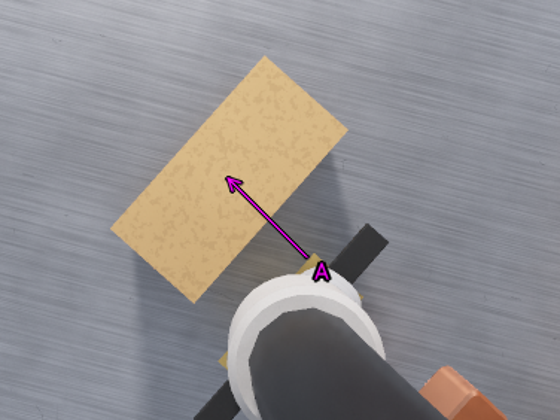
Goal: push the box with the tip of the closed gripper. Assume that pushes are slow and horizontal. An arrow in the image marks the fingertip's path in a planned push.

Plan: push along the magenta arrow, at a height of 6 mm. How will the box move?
It slides along with almost no turn.
